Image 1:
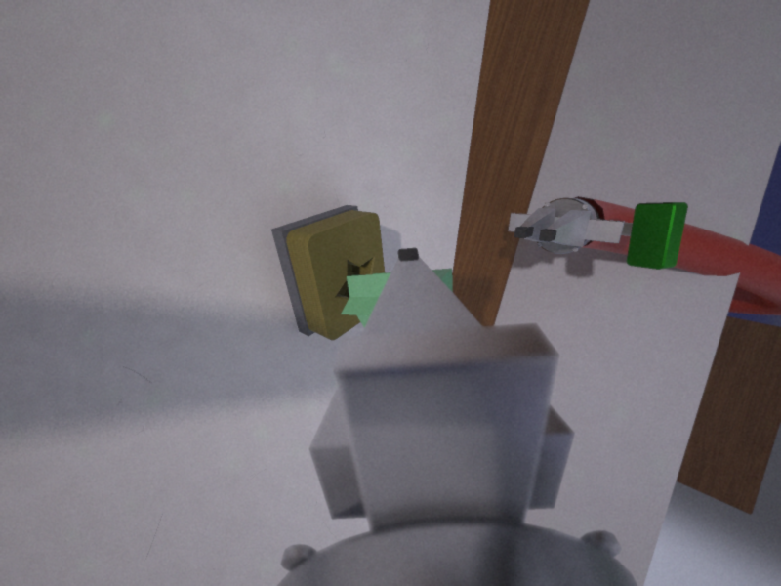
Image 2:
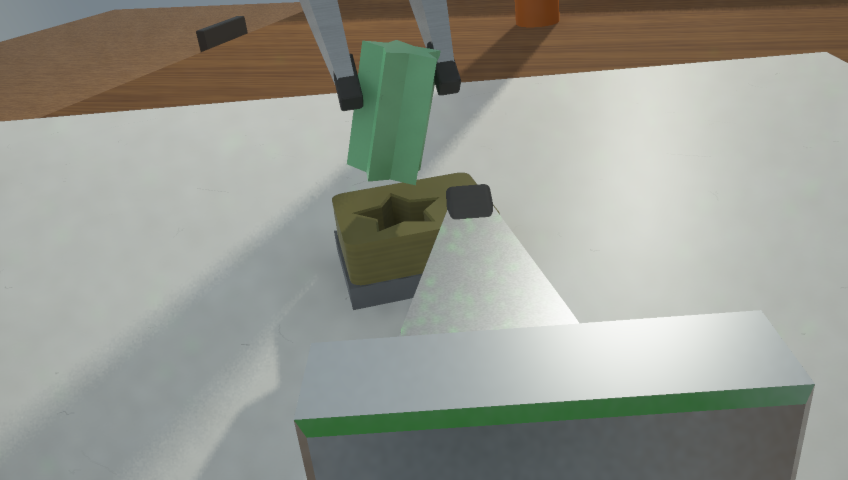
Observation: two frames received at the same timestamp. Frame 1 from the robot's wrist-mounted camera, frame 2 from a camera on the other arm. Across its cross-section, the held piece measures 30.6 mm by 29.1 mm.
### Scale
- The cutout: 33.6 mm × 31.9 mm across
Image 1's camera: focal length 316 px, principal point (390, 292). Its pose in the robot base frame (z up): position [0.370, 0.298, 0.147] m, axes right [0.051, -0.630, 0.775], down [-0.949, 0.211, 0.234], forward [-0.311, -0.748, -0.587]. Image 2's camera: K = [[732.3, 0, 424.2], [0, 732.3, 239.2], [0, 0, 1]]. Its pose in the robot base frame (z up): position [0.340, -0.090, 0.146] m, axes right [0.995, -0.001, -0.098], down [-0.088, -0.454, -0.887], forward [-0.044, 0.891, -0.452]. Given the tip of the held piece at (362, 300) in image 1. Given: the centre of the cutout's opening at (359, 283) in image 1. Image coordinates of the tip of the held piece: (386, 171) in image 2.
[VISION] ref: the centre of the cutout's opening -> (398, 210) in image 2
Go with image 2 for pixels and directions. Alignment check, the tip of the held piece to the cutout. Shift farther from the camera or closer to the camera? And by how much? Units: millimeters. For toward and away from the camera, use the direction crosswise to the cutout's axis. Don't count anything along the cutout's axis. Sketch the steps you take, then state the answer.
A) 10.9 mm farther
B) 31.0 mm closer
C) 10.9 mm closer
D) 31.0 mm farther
Image 2: leading end at (386, 171), cutout at (398, 210)
Image 1: leading end at (362, 300), cutout at (359, 283)
Let g be the gap along the axis, d the offset away from image 2's camera, and s the offset to the right in image 2
s ≈ -3.1 mm
In image 2 it looks 16.2 mm out along the axis: 0.91 g + 0.41 d = 16.2
In image 1 it looks 4.2 mm out along the axis: 0.75 g - 0.59 d - 0.31 s = 4.2
Solving: g = 12.9 mm, d = 10.9 mm
=> C
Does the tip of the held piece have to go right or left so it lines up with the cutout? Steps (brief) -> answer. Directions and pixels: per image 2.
Leading end at (386, 171), cutout at (398, 210)
Gap along the axis ≈ 12.9 mm
Pushed straight in, it lands at (389, 200)
Its miss has a component of 7.6 px left
Scale that way ≈ 2.49 px/mm
Offset = 7.6 / 2.49 = 3.1 mm
=> right
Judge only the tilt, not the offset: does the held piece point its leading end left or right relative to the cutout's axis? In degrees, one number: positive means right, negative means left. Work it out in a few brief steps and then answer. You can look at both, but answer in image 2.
Leading end at (386, 171)
30 mm back along its center line: (397, 98)
If it were straight, that would be at (376, 98)
The difference has a component of 20.5 px right
At about 2.61 px/mm, that's 20.5 / 2.61 = 7.9 mm
Its tail end leans asin(7.9 / 30) = 15° that way, so its leading end points left
=> -15
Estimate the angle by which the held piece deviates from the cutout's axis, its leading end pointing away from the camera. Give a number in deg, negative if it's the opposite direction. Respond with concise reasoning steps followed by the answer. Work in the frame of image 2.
If it were straight, the held piece would be seen about 69° from end-on
It's seen about 71° from end-on
Its tail end leans 71 - 69 = 2° farther from the camera, so its leading end points closer to the camera
=> -2
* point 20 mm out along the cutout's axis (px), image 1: (386, 291)
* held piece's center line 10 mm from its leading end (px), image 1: (376, 300)
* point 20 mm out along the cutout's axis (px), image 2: (392, 163)
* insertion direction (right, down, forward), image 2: [0.10, 0.89, 0.45]
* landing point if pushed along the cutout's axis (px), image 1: (345, 294)
